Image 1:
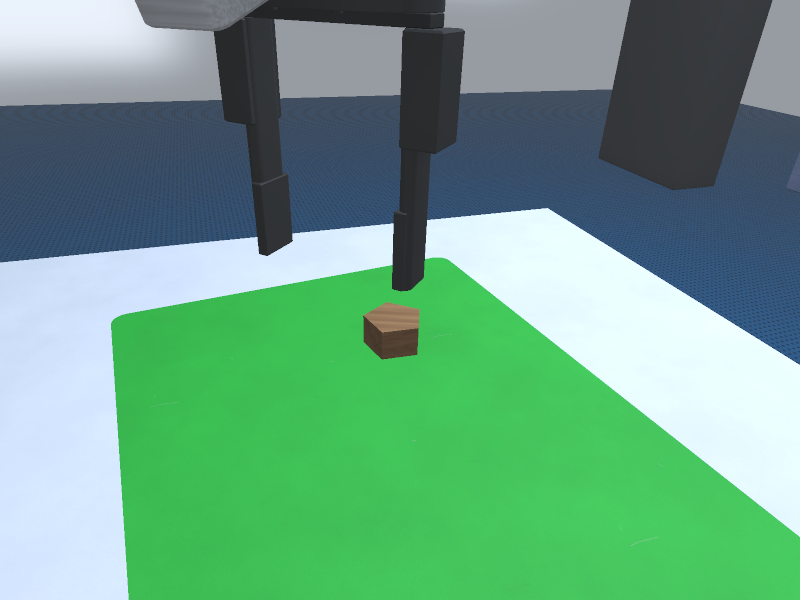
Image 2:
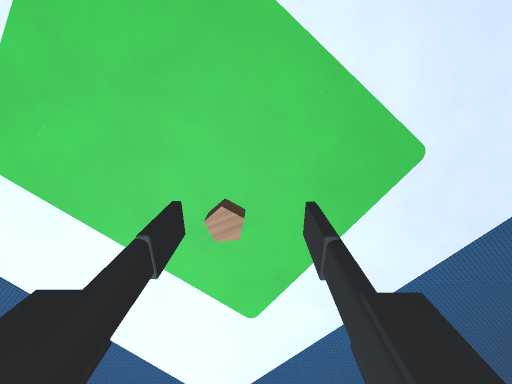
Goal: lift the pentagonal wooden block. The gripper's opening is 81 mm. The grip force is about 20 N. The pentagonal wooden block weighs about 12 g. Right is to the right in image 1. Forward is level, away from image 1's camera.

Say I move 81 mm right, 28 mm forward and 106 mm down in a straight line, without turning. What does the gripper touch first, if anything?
The table
